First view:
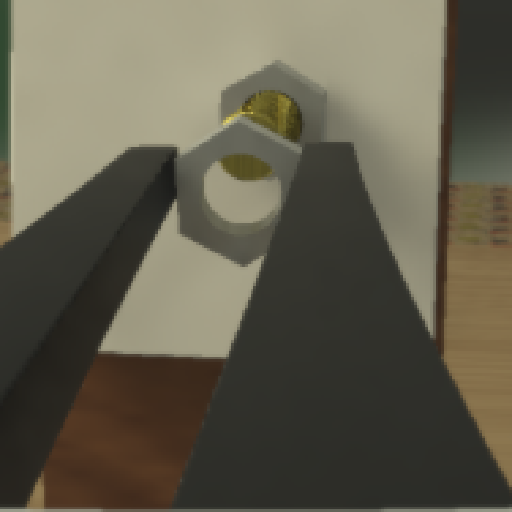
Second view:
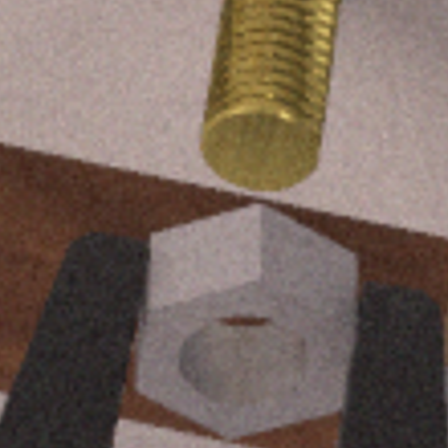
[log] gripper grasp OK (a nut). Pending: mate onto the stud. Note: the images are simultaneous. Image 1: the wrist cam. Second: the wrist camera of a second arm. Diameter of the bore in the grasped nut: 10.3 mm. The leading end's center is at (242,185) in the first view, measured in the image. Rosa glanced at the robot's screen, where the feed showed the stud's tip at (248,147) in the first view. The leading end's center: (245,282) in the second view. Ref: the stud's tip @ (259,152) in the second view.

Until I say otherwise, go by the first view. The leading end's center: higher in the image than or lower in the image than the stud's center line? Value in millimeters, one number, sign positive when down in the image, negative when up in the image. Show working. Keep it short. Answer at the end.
Leading end at (242,185), stud at (248,147)
Gap along the axis ≈ 11.3 mm
Pushed straight on, it lands at (253,171)
Its miss has a component of 24.1 px down in the image
Scale that way ≈ 7.19 px/mm
Offset = 24.1 / 7.19 = 3.4 mm
Final answer: 3.4
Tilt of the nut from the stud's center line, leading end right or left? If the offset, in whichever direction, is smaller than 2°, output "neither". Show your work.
Leading end at (242,185)
10 mm back along its center line: (240,196)
If it were straight, that would be at (232,198)
The difference has a component of 8.0 px right
At about 7.97 px/mm, that's 8.0 / 7.97 = 1.0 mm
Its tail end leans asin(1.0 / 10) = 6° that way, so its leading end points left
Final answer: left
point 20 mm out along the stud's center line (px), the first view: (228,170)
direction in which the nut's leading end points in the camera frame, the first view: [-0.16, -0.13, 0.98]
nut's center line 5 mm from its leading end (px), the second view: (245,328)
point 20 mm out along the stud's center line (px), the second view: (231,333)
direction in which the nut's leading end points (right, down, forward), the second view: [0.11, -0.69, 0.72]
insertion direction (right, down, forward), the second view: [0.21, -0.69, 0.69]
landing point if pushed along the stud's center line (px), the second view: (260,181)
